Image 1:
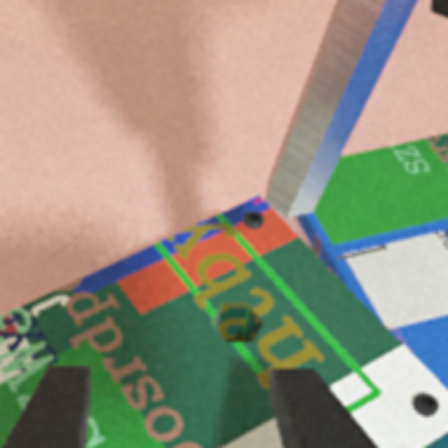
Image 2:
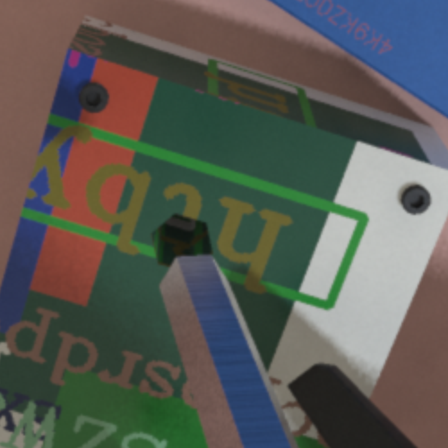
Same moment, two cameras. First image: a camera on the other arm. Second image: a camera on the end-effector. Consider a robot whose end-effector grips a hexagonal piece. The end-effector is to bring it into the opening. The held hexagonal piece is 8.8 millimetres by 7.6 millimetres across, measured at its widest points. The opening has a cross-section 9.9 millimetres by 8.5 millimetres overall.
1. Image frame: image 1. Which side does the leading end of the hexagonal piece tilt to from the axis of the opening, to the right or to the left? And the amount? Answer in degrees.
left, 7°

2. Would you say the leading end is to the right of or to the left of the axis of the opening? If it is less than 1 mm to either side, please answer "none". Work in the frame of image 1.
right

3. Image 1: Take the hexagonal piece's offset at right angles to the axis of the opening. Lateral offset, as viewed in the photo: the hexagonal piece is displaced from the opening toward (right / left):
Right

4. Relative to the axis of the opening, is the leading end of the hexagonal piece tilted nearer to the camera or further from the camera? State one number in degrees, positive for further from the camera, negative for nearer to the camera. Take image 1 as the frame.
7

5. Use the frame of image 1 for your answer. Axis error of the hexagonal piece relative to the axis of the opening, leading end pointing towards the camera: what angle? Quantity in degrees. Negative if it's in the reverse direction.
-7

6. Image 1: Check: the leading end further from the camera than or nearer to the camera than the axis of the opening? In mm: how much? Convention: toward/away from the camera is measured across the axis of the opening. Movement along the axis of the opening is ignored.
further, 4.3 mm

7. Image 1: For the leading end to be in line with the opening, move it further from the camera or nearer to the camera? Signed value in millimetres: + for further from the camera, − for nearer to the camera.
-4.3

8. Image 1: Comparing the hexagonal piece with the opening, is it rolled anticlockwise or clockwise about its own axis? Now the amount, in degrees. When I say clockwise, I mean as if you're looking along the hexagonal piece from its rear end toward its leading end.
anticlockwise, 18°

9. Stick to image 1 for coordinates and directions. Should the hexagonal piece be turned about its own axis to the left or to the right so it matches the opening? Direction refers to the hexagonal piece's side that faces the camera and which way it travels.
left

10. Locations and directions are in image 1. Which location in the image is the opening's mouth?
(237, 322)

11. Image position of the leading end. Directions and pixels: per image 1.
(290, 195)

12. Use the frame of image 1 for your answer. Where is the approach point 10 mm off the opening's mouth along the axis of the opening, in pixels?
(242, 290)

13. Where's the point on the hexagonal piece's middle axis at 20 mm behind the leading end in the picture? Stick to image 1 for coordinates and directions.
(327, 110)

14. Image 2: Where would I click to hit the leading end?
(193, 283)

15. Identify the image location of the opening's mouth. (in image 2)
(182, 243)

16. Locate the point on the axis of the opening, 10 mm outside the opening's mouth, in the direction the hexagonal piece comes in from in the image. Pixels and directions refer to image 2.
(180, 267)

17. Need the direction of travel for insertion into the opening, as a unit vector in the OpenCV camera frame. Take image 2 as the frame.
[0.03, -0.39, 0.92]

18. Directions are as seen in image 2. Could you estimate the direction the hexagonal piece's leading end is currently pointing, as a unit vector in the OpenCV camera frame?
[-0.13, -0.44, 0.89]

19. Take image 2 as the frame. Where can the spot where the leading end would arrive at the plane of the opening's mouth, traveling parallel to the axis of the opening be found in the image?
(196, 206)

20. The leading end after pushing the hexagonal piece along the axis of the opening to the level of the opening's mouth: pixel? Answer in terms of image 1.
(265, 309)
